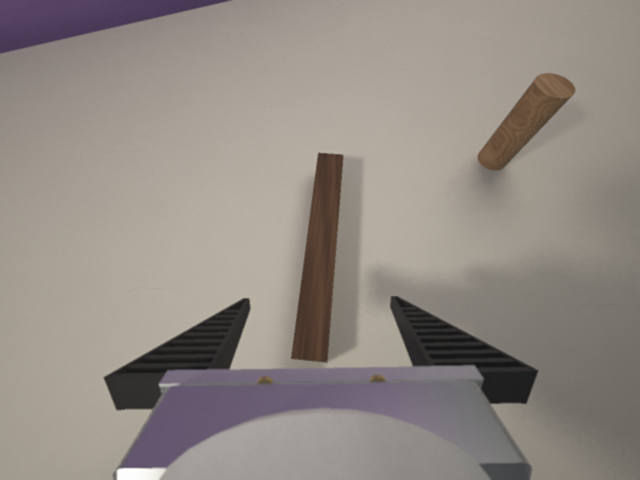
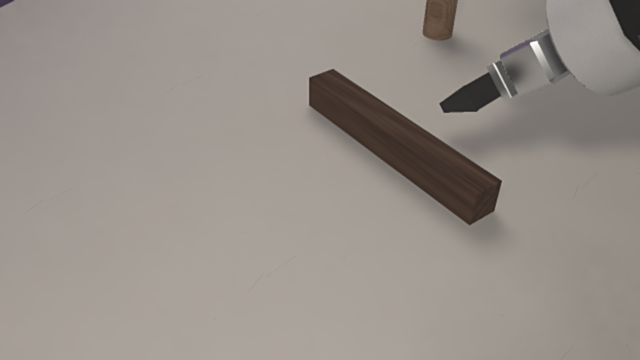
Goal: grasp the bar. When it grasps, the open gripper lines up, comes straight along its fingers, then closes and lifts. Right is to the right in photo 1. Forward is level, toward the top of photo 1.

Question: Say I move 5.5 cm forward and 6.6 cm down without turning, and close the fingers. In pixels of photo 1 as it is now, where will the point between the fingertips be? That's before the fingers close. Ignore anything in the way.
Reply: (320, 252)

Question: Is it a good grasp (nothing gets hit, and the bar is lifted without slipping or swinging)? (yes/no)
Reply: yes
